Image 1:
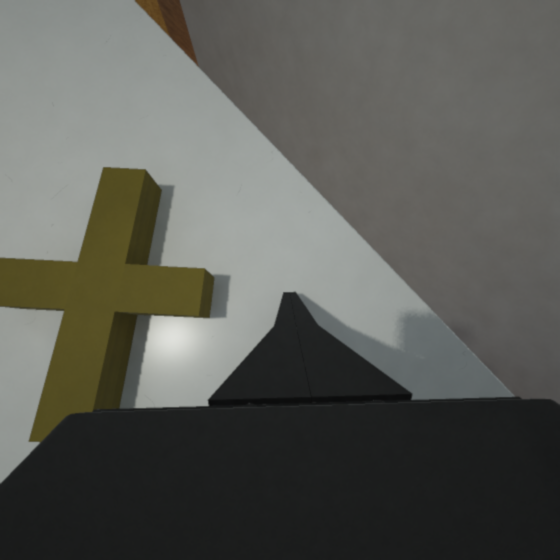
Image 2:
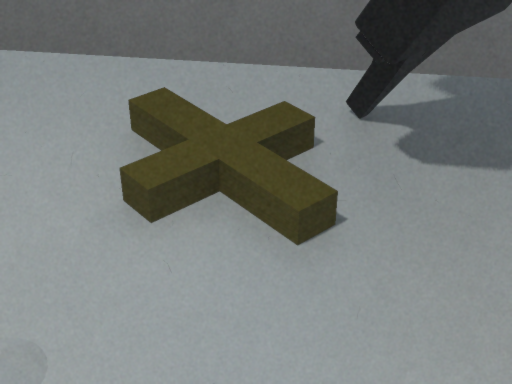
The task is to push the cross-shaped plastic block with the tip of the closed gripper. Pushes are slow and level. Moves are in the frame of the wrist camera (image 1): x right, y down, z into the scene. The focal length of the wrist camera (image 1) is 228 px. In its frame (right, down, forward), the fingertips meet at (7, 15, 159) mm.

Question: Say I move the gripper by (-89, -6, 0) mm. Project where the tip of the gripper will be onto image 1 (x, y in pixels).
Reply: (161, 294)

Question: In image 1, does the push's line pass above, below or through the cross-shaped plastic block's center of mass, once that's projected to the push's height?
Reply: Through it

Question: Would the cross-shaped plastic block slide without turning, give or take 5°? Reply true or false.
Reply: true
